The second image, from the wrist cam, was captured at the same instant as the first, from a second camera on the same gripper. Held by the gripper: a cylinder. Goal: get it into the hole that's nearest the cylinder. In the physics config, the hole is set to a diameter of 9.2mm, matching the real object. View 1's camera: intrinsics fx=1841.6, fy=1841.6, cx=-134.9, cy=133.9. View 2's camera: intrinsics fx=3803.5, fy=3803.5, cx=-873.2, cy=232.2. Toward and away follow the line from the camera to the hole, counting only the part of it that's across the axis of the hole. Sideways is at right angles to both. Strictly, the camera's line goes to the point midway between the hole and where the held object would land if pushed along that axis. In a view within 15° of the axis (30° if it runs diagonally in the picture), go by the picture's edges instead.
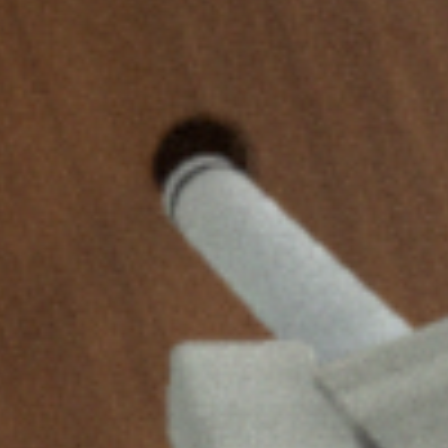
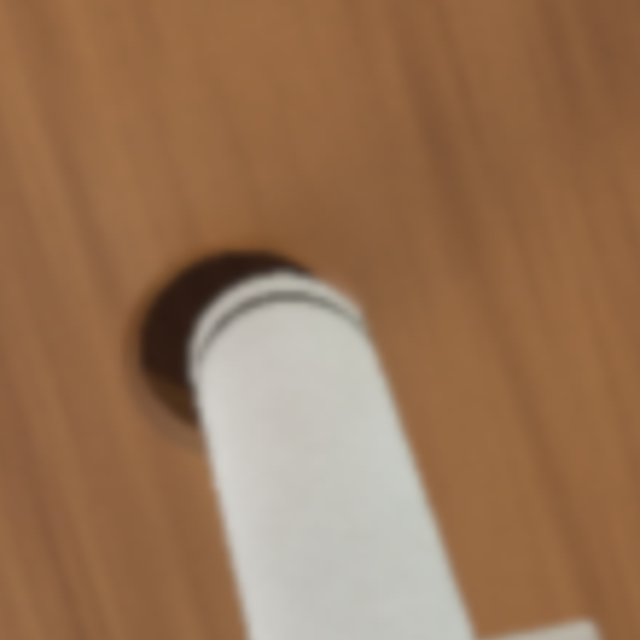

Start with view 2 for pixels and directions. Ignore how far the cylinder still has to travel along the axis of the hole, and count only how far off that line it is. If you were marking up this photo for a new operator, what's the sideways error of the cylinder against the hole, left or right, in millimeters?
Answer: Right, 1.3 mm
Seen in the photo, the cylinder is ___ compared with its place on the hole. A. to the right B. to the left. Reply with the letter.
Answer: A
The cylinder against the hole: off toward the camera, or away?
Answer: toward the camera
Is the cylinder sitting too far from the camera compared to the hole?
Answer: No
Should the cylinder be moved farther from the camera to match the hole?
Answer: Yes
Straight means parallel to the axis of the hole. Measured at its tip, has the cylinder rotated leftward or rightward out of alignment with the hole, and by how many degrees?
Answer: Rightward, 5°
